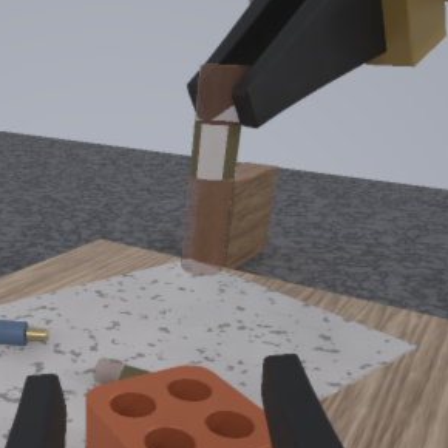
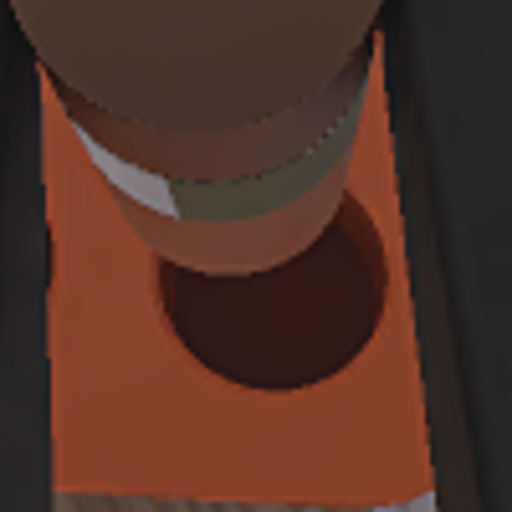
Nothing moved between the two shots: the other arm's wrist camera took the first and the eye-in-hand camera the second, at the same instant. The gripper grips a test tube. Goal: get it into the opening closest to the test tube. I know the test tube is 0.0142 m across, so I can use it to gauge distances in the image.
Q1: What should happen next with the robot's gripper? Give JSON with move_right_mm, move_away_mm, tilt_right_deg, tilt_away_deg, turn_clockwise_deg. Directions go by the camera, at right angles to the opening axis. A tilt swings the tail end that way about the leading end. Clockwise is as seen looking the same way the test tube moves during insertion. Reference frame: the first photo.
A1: {"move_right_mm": 0.6, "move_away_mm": 3.7, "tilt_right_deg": 0, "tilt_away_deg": 0, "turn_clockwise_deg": 0}
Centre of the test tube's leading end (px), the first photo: x=201, y=269
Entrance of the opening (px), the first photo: x=189, y=388
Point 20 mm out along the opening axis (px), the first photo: x=194, y=343
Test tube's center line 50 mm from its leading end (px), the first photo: x=219, y=112
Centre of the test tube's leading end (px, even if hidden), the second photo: x=227, y=154
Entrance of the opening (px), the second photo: x=273, y=274
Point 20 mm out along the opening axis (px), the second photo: x=272, y=250
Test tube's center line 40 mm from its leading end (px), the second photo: x=209, y=40
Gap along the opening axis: 50.4 mm
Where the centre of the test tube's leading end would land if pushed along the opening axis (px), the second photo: x=239, y=237
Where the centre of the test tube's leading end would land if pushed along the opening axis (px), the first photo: x=187, y=393
